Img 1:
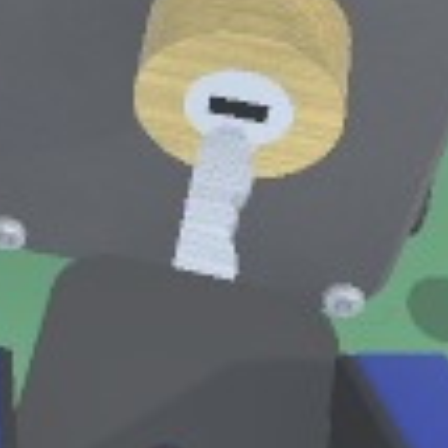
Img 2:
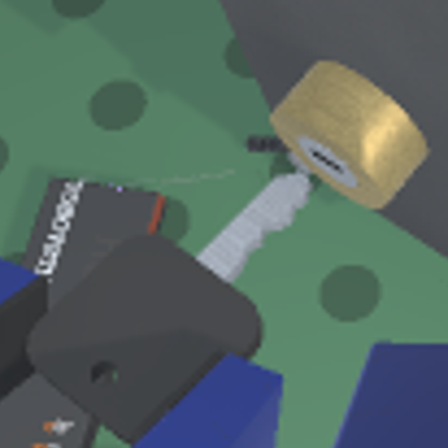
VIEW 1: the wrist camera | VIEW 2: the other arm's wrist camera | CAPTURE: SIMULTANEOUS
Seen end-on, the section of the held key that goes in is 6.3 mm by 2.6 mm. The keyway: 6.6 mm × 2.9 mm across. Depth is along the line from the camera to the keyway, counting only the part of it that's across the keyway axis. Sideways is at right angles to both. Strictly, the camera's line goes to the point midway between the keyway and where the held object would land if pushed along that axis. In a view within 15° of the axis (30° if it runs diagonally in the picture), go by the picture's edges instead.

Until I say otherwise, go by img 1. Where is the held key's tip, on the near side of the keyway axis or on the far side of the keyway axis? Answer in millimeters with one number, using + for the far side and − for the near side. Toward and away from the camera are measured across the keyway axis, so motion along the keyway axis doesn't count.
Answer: -1.2

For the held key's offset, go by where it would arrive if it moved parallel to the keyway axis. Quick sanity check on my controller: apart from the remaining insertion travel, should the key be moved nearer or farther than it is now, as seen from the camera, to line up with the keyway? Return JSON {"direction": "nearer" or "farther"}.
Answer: {"direction": "farther"}

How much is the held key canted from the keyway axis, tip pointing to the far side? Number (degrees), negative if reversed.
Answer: 6

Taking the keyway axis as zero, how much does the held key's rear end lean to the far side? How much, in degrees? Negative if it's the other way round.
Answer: -6
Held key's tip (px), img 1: (230, 134)
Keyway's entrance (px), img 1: (238, 109)
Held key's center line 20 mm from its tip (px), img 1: (204, 272)
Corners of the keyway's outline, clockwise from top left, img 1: (211, 94), (269, 106), (265, 123), (207, 112)
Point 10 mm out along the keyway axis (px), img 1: (227, 179)
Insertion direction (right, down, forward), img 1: [0.19, -0.81, 0.56]
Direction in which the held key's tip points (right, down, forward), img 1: [0.21, -0.73, 0.64]
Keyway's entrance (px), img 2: (327, 161)
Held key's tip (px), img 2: (305, 179)
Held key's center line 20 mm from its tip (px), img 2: (219, 265)
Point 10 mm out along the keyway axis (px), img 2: (289, 207)
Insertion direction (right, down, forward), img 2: [0.57, -0.77, 0.29]
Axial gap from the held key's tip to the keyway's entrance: 4.8 mm
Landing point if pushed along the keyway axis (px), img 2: (324, 156)
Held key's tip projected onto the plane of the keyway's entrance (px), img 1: (235, 101)

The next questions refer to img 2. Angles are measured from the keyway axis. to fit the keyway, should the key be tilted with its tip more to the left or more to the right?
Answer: left

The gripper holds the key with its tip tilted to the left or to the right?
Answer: The tip is tilted to the right.

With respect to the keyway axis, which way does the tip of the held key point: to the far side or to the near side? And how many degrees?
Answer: 5° to the far side

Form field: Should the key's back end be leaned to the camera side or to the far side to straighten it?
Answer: The back end should be leaned 5° to the far side.
